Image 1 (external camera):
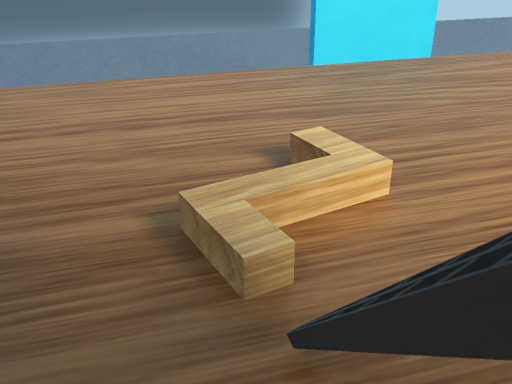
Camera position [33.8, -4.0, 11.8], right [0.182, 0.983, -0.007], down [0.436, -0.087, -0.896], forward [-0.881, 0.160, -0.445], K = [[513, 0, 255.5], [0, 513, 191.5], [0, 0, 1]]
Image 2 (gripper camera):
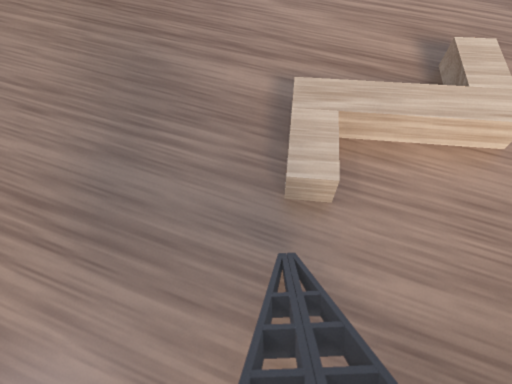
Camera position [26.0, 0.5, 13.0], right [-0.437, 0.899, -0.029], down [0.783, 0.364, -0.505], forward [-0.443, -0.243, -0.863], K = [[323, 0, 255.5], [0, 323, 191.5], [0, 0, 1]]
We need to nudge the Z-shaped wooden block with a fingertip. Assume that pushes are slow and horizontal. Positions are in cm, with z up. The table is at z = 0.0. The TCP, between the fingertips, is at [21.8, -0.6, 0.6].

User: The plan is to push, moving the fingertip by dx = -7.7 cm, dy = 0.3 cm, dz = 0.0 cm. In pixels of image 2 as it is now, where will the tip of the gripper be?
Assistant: [353, 126]

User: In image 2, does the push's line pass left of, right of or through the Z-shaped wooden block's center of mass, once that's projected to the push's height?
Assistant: Left of it

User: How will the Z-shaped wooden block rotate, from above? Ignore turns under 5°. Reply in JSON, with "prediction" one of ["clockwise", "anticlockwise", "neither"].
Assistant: {"prediction": "clockwise"}
